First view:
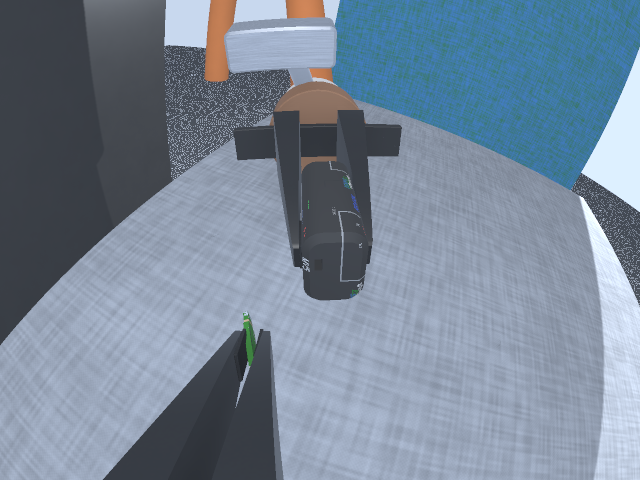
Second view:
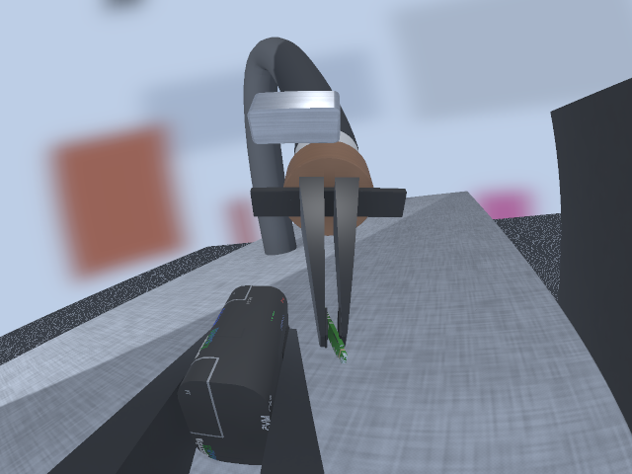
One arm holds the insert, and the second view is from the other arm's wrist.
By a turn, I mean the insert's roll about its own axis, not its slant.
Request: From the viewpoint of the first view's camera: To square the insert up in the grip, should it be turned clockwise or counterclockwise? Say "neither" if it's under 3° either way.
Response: clockwise
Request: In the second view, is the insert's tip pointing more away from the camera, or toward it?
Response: toward
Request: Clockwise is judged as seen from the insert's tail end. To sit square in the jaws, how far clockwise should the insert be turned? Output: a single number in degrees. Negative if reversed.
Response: 10.0
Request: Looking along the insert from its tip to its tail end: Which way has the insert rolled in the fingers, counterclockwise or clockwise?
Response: clockwise
